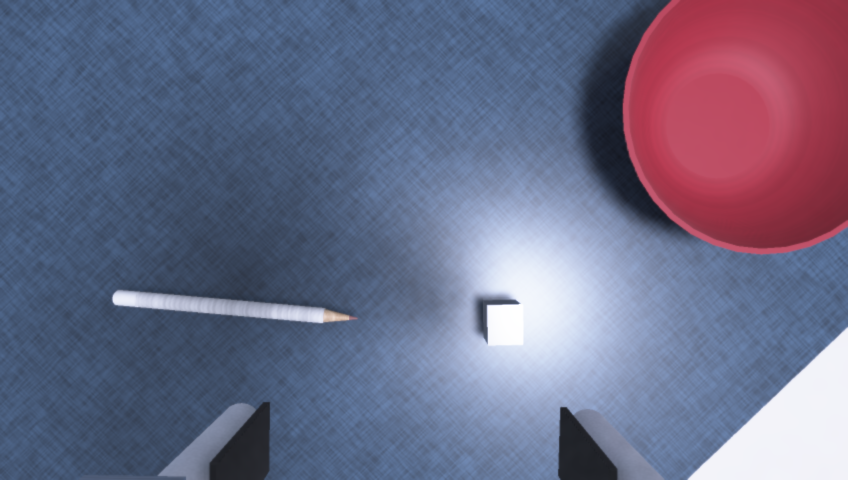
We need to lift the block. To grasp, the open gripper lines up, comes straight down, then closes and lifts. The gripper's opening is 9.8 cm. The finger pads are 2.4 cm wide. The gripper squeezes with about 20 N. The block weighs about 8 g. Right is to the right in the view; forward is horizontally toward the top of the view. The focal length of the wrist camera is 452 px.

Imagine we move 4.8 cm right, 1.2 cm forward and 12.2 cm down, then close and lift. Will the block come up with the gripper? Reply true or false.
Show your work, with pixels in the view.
Open fingertips: (414, 323) and (575, 326)
Their height above the table: 0.6 cm
Way in: clear.
The fingers overlap it by 1.2 cm from their tips.
Width at the pads: 2.0 cm
Once gripped, the pads press on it head-on.
Weight: about 8 g
Center of mass: (502, 321), 0.3 cm horizontally from the middle of where it's gripped
The pads can hold that.
Answer: true
